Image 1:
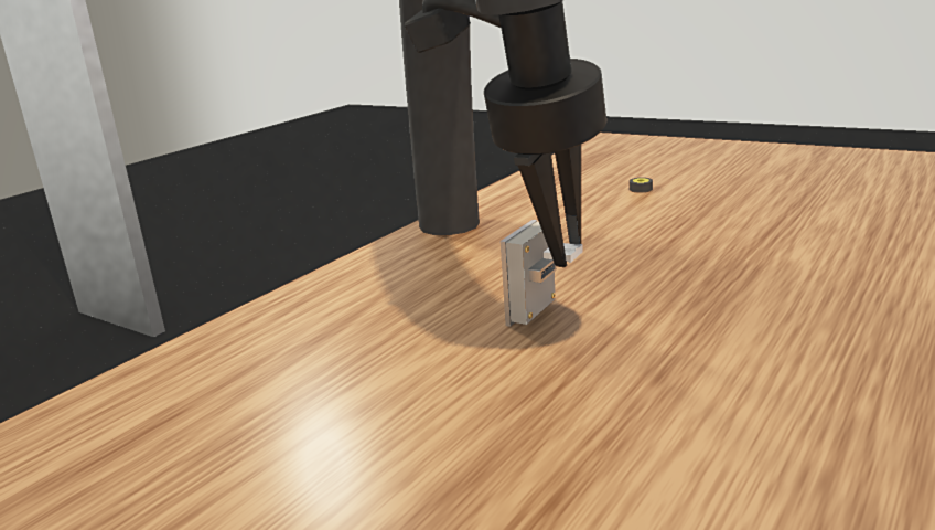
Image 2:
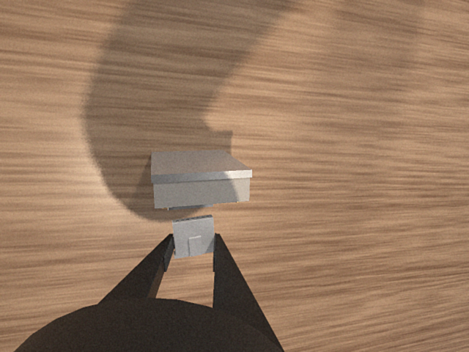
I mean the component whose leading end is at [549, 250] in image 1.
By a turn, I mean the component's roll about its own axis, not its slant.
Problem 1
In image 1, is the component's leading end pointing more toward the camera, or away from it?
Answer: Away

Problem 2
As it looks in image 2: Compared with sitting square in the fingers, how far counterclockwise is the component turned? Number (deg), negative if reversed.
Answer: 14

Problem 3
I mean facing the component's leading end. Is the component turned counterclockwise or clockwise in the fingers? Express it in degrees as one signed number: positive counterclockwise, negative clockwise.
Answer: 14
